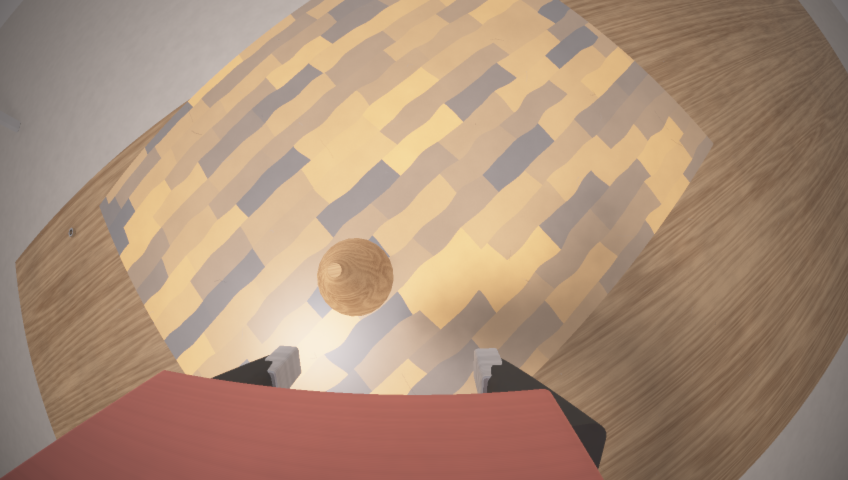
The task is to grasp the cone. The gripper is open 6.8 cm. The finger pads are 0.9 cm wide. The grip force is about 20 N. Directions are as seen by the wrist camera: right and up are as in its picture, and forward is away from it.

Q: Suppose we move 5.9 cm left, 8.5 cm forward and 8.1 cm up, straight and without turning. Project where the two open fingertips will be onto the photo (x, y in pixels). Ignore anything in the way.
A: (256, 189) and (357, 183)

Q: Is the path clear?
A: Yes.

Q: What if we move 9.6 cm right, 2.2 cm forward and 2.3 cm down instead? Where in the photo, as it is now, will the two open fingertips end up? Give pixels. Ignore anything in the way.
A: (524, 390) and (646, 374)

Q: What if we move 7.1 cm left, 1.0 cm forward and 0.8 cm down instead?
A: (178, 355) and (301, 370)

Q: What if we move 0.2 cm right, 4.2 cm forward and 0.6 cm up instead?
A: (329, 322) and (465, 322)
